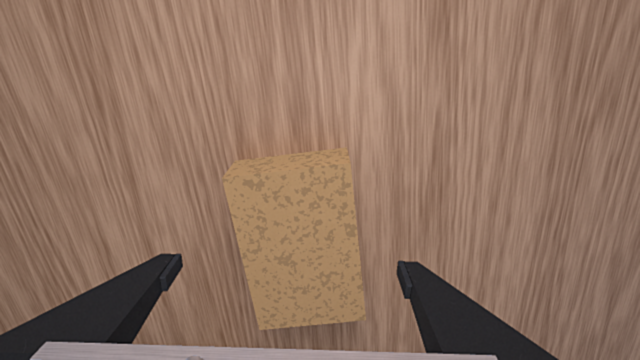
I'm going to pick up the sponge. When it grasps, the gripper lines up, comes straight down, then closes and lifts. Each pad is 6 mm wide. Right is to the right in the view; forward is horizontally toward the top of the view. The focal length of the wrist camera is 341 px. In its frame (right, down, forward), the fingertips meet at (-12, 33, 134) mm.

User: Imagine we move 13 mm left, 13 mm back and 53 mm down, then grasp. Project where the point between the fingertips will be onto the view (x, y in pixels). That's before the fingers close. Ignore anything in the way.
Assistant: (276, 225)

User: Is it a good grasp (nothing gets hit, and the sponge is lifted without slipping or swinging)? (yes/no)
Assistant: no

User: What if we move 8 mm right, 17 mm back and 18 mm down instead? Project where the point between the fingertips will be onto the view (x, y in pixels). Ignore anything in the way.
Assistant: (311, 270)

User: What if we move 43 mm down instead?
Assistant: (297, 212)
